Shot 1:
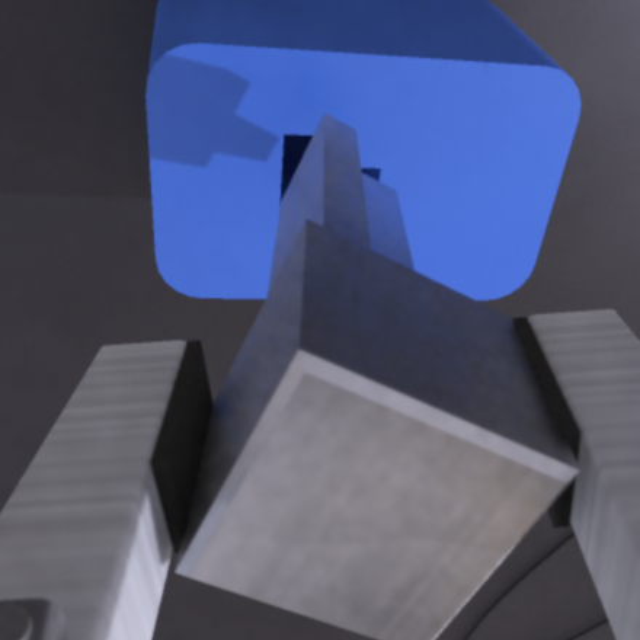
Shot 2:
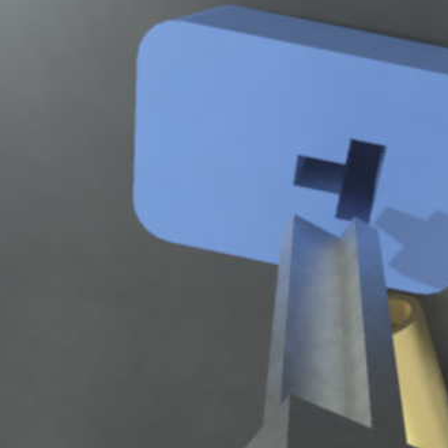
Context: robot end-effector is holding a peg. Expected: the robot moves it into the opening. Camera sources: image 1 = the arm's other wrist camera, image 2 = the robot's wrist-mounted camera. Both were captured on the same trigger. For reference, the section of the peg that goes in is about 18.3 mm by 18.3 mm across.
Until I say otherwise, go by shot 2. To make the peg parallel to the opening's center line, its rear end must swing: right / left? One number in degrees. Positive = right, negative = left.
-9
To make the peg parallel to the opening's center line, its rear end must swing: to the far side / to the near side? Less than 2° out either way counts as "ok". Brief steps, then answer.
Tip at (322, 240)
50 mm back along its center line: (322, 399)
If it were straight, that would be at (286, 364)
The difference has a component of 27.2 px to the far side
At about 4.93 px/mm, that's 27.2 / 4.93 = 5.5 mm
Its rear end leans asin(5.5 / 50) = 6° that way, so its tip points to the near side
Answer: near side
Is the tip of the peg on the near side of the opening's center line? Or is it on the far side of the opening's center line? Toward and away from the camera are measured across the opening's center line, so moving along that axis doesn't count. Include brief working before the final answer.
Shot 2: tip at (322, 240), opening at (336, 178)
Shot 1: tip at (346, 181), opening at (330, 184)
Let g be the gap along the axis, d the offset away from shot 2's camera, and s the offset to the right in shot 2
s ≈ 1.1 mm
In shot 2 it looks 14.4 mm out along the axis: 0.32 g + 0.95 d - 0.01 s = 14.4
In shot 1 it looks 0.2 mm out along the axis: 0.45 g - 0.8 d - 0.39 s = 0.2
Solving: g = 17.7 mm, d = 9.2 mm
Answer: far side
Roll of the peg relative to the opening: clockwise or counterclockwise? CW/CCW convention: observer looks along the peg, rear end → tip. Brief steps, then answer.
Across its tip, its midline runs from (288, 222) to (356, 258)
Matched to the opening, that would run from (283, 235) to (361, 246)
So it's rolled about 22° clockwise
Answer: clockwise
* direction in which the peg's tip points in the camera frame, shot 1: [-0.02, -0.55, 0.84]
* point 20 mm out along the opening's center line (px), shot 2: (327, 206)
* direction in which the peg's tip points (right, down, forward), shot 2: [0.00, -0.60, 0.80]
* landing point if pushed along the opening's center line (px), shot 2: (330, 213)
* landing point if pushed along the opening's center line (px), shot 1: (333, 142)
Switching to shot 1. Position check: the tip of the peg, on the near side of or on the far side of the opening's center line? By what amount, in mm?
8.7 mm to the near side
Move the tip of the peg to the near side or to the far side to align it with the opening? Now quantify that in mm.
8.7 mm to the far side
